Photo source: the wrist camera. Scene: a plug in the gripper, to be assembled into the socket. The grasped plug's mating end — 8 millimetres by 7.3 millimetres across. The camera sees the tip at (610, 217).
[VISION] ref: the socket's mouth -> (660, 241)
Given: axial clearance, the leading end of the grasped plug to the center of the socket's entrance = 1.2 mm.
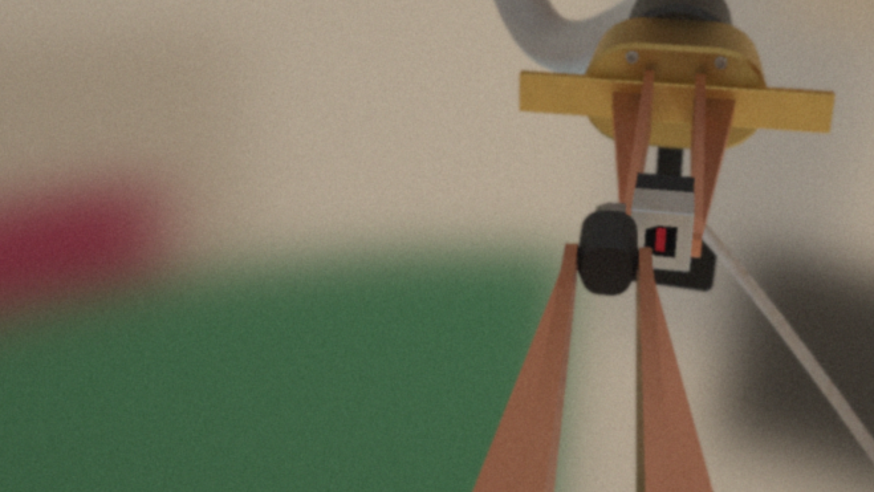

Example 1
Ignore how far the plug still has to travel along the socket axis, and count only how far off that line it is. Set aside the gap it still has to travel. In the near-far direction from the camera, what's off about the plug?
It's too near the camera.

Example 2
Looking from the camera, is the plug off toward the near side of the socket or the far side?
Near side

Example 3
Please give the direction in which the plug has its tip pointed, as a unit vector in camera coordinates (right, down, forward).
[0.04, -0.31, 0.95]

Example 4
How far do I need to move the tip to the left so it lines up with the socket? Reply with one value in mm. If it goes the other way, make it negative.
-13

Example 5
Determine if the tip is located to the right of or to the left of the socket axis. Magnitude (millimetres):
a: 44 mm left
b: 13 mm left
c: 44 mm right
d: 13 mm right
b

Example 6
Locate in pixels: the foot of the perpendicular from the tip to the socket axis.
(660, 243)

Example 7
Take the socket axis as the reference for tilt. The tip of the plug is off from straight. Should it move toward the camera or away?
toward

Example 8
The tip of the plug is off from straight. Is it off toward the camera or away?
away

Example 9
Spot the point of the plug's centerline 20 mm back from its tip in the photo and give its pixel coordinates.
(608, 251)

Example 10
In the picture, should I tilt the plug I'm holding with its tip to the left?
No

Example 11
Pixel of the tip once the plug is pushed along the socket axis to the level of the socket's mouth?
(610, 215)
